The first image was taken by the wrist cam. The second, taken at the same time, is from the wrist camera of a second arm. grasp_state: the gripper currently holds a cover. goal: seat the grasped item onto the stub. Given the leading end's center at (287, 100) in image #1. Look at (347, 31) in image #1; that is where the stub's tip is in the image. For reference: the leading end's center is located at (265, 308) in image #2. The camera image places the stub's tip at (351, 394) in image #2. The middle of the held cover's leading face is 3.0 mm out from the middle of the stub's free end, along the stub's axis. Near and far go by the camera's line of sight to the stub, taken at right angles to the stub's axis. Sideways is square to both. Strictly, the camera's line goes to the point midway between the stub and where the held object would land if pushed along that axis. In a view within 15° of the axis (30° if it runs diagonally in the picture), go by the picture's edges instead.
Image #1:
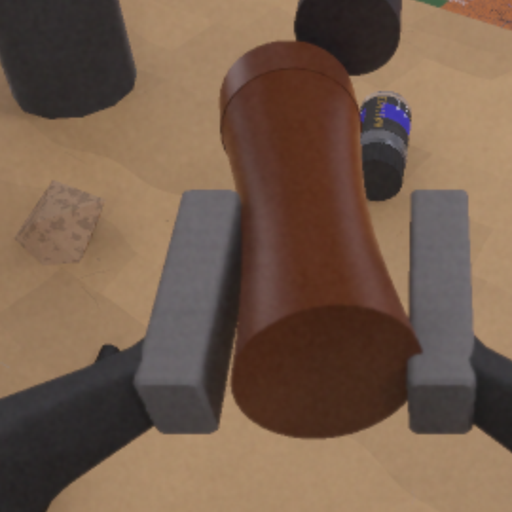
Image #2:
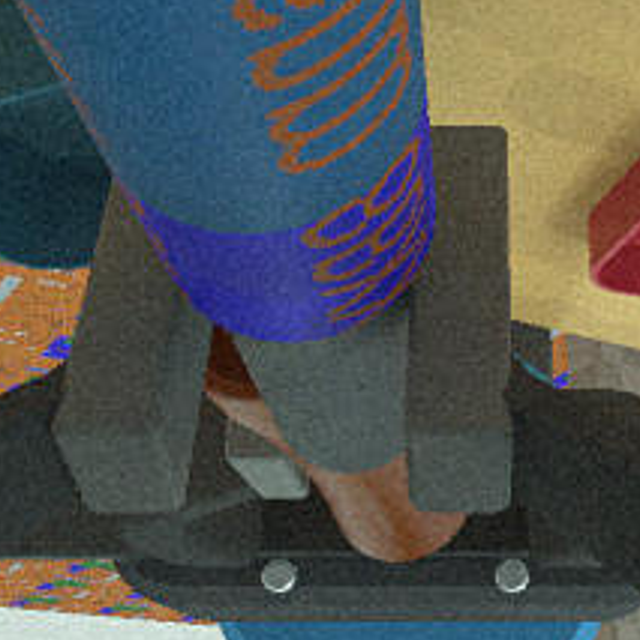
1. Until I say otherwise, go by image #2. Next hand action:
Tilt the cover's tail end 8° to the left and 10° further from the camera, pivoting on its leading end. Shift the cover 5 mm to the right and 12 mm nearer to the camera. Then push it straight on.
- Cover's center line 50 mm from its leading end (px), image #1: (325, 349)
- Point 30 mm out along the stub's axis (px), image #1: (329, 175)
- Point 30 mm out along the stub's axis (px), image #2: (375, 472)
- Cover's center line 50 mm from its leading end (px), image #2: (396, 481)
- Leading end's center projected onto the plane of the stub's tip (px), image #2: (261, 297)
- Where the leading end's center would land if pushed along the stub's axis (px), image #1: (290, 88)
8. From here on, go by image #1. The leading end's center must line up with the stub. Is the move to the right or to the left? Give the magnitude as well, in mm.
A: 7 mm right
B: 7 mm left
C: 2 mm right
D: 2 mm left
A
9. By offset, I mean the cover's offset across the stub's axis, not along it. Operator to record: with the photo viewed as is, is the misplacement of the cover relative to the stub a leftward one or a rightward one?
Leftward
